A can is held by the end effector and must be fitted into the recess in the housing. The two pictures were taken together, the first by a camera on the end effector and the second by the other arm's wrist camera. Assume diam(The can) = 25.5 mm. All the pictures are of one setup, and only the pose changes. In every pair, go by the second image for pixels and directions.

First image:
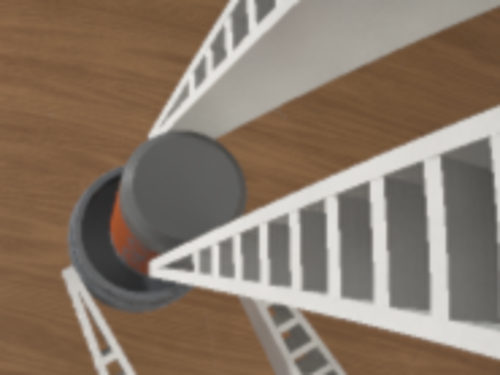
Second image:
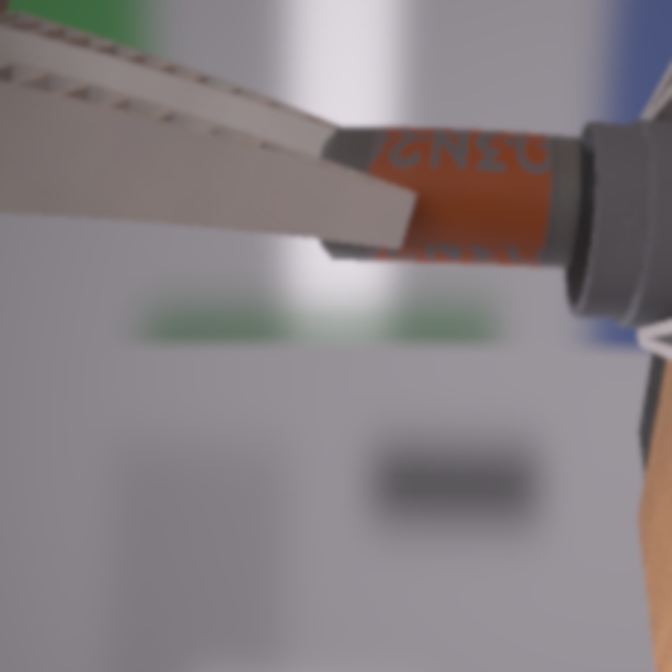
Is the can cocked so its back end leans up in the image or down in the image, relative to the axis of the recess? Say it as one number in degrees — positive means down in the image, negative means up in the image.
-0.2
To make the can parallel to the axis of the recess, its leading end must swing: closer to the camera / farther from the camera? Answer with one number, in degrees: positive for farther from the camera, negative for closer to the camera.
0.4

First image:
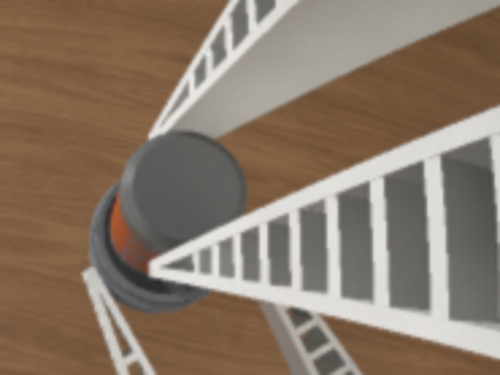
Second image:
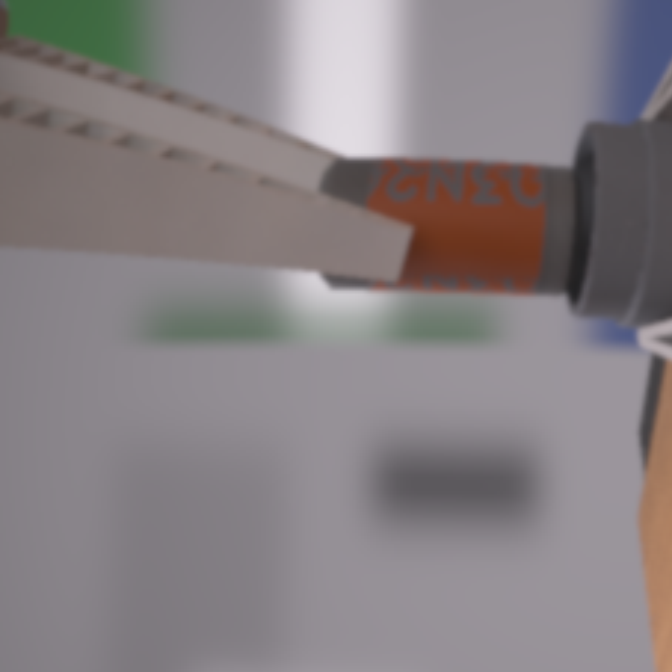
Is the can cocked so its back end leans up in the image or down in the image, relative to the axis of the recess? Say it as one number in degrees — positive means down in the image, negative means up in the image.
-0.1
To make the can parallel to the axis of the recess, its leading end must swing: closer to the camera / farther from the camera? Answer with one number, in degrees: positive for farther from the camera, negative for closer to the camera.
-0.2

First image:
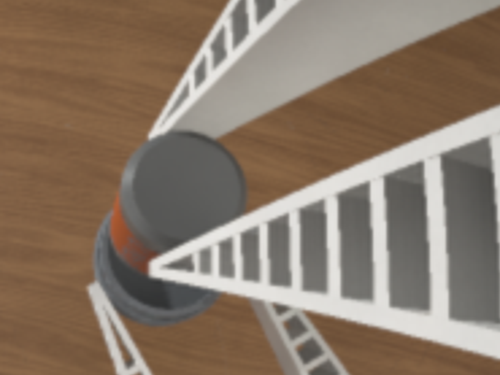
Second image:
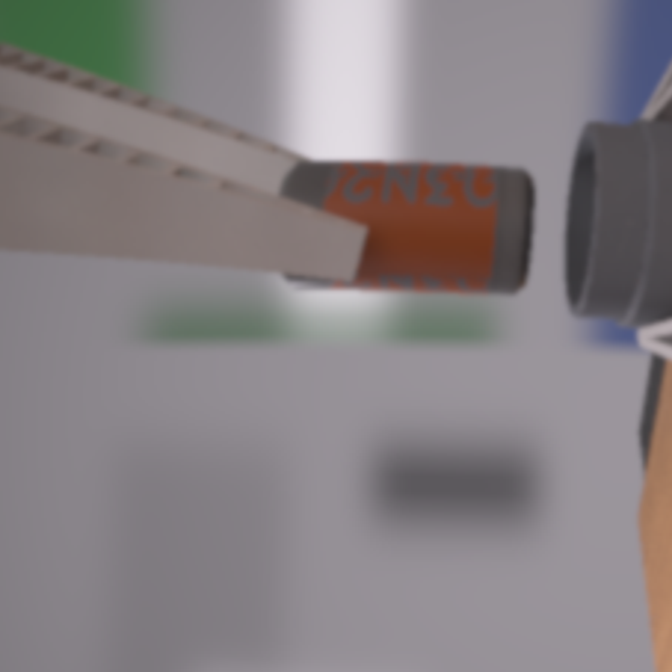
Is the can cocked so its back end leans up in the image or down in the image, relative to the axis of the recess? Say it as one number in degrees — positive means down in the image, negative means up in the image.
-0.5
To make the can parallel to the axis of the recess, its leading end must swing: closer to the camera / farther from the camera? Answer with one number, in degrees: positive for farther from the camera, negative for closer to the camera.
-0.1

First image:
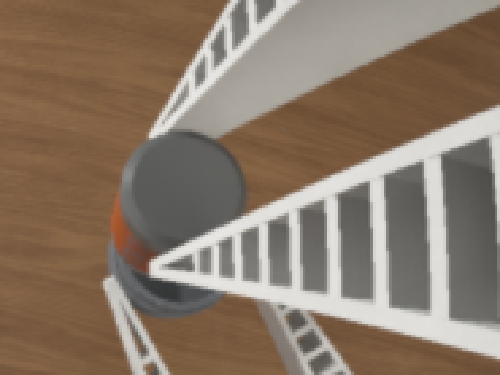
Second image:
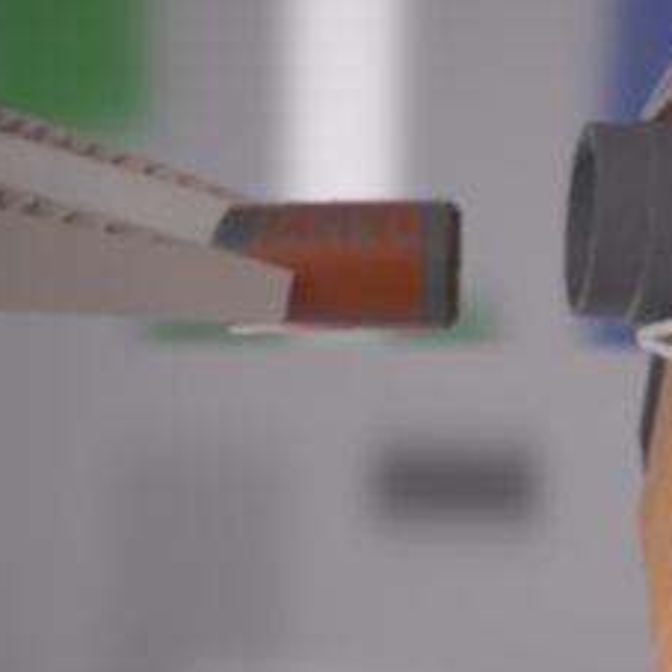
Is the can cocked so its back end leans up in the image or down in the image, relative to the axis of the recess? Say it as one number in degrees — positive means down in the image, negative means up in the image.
1.5
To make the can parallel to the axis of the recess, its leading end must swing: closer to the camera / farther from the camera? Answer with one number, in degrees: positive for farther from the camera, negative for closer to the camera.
0.7

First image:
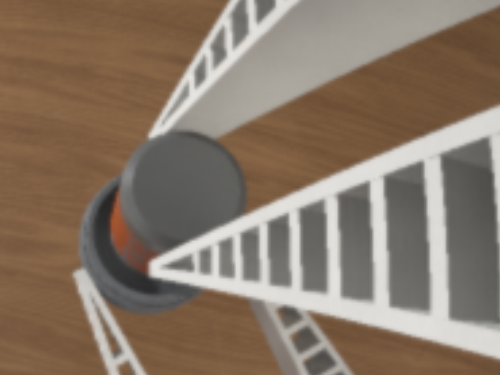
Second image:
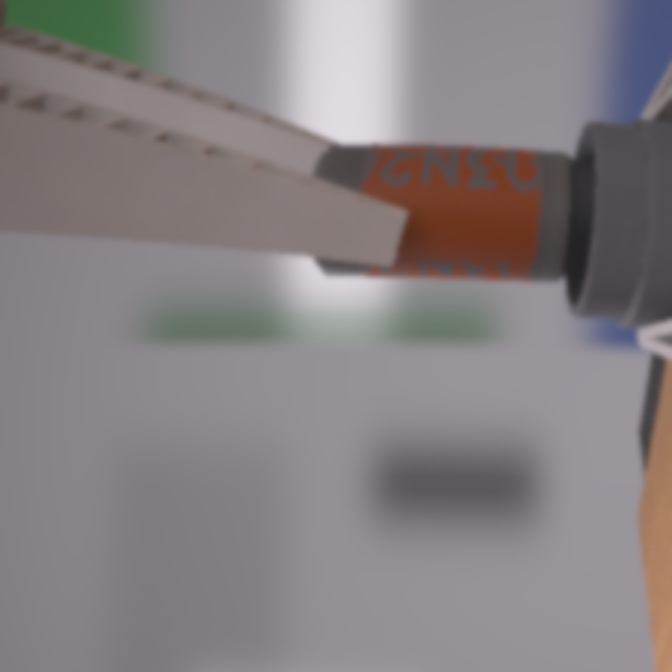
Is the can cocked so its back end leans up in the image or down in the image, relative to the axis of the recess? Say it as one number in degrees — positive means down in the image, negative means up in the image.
0.0
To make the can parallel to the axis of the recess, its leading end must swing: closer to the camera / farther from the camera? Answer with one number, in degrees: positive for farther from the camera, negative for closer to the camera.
0.0

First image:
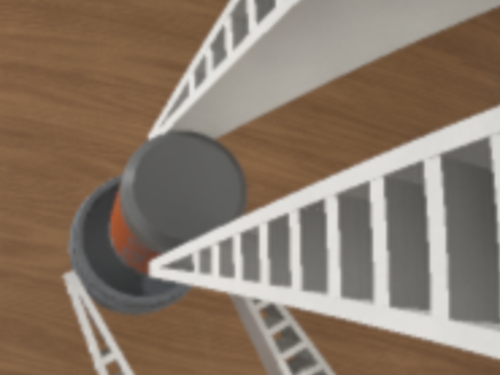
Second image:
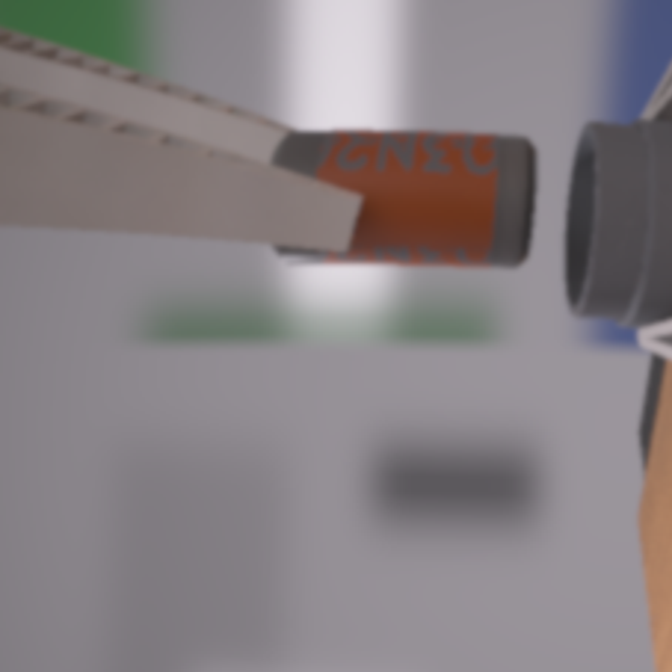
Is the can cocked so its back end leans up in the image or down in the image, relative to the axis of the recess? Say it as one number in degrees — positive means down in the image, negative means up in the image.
0.0
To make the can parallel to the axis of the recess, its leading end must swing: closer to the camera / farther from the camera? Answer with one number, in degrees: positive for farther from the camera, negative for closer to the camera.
0.2
